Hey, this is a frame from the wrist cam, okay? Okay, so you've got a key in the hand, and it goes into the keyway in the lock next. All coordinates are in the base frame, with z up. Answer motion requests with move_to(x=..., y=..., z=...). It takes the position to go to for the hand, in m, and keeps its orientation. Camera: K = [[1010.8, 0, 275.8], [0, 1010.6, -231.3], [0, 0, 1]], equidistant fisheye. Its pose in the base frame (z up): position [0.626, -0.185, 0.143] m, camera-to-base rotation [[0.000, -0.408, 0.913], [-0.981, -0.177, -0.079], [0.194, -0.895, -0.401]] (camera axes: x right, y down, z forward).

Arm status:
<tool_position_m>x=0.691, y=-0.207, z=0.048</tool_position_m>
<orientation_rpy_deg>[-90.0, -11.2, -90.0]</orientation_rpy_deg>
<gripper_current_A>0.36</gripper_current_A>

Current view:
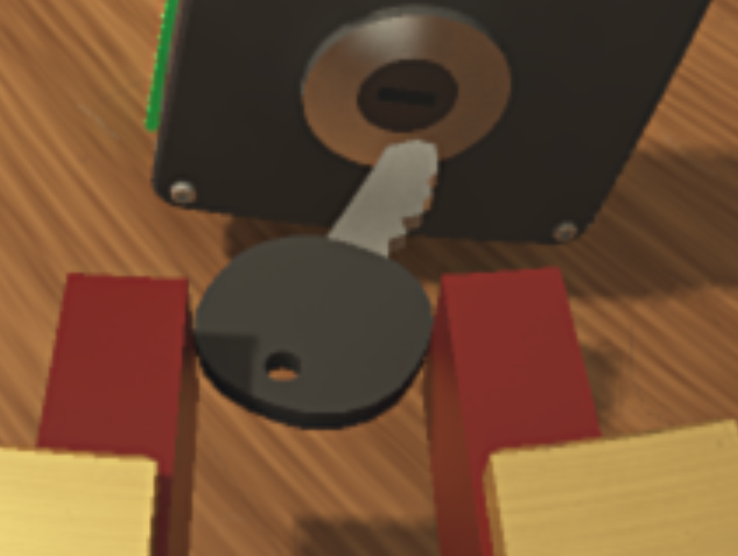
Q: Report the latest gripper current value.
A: 0.36 A
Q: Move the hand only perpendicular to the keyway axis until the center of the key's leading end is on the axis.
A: move_to(x=0.691, y=-0.206, z=0.048)
